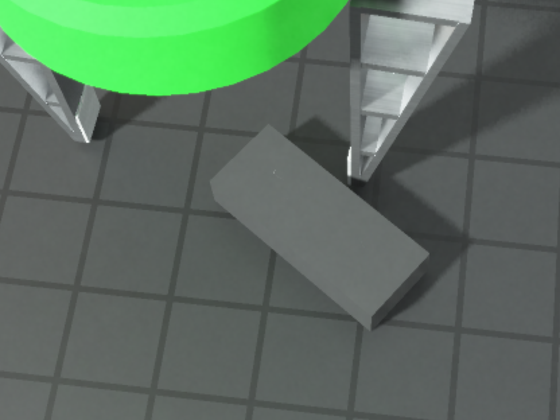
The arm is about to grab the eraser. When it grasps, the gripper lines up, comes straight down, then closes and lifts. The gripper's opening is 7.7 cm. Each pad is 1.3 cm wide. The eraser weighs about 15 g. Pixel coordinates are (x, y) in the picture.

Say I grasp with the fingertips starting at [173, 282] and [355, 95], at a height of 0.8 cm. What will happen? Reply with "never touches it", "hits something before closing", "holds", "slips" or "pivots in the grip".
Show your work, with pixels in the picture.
Way in: clear.
The fingers overlap it by 0.6 cm from their tips.
Width at the pads: 2.3 cm
Once gripped, the pads press on it head-on.
Weight: about 15 g
Center of mass: [318, 226], 1.9 cm horizontally from the middle of where it's gripped
The pads can hold that.
Answer: holds
